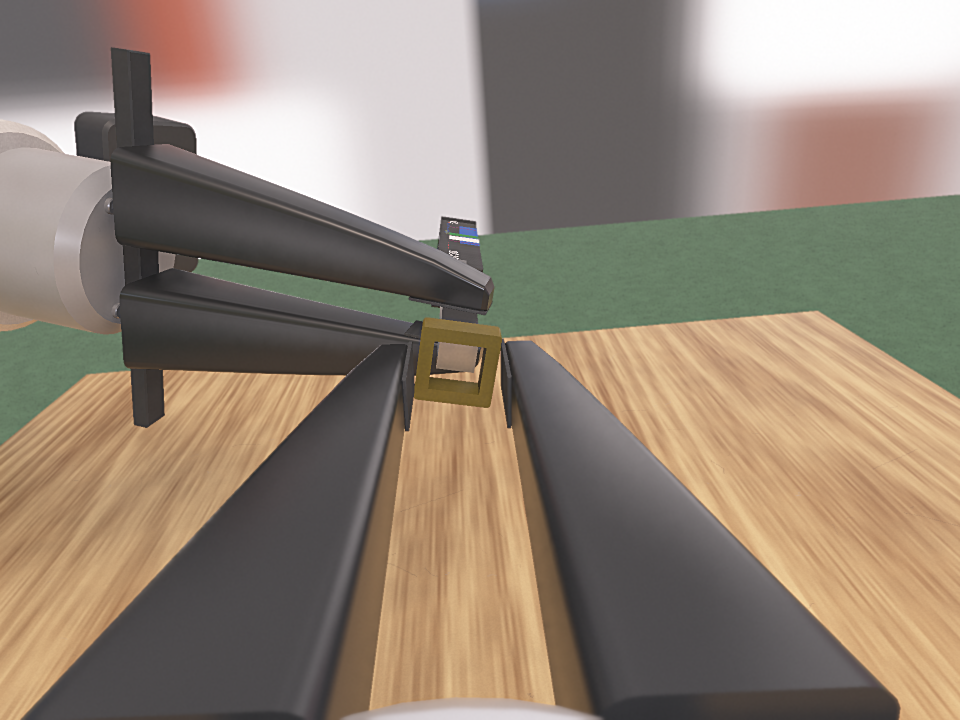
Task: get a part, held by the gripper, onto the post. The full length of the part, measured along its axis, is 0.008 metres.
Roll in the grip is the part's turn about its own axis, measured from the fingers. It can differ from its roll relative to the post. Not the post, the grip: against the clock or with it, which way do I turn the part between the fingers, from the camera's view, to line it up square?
against
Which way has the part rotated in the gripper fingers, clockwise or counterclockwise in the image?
Clockwise
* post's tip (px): [457, 353]
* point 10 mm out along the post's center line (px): [457, 367]
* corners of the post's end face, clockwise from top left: [440, 332], [479, 337], [473, 373], [436, 368]
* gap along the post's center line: 0.0004 m
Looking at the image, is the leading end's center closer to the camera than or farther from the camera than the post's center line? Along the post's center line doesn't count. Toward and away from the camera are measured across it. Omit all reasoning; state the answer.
farther
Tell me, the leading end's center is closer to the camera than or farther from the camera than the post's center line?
farther
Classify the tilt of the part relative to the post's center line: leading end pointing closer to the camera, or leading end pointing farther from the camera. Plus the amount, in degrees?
0.0°
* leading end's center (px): [457, 357]
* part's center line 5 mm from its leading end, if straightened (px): [457, 364]
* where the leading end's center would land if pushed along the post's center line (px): [457, 356]
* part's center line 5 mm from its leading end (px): [457, 364]
